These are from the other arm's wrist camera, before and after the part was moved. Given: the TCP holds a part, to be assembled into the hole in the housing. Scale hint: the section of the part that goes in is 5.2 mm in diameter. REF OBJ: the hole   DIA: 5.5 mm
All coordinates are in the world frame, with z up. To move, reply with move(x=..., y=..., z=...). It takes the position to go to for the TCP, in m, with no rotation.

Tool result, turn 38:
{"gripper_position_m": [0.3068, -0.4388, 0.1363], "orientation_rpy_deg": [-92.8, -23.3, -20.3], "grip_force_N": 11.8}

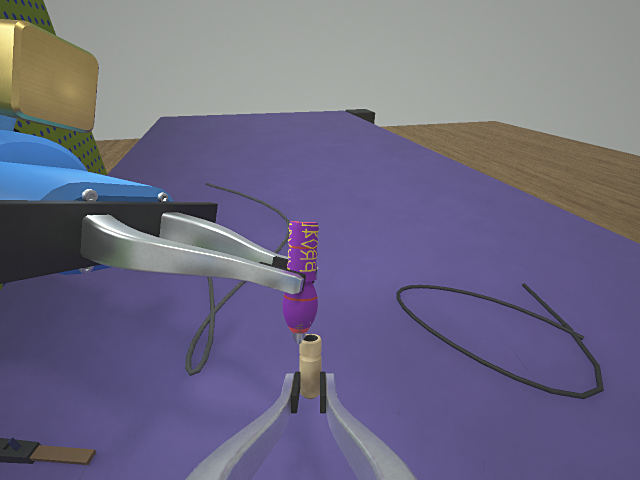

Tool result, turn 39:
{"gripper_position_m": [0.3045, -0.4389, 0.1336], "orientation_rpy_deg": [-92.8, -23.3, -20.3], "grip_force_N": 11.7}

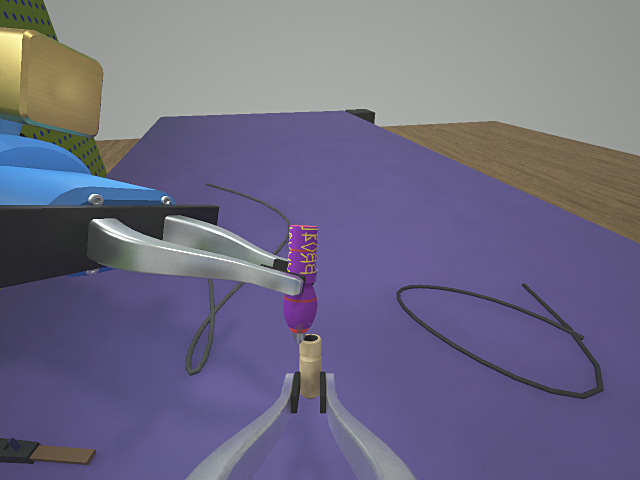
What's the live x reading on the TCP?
0.3045 m
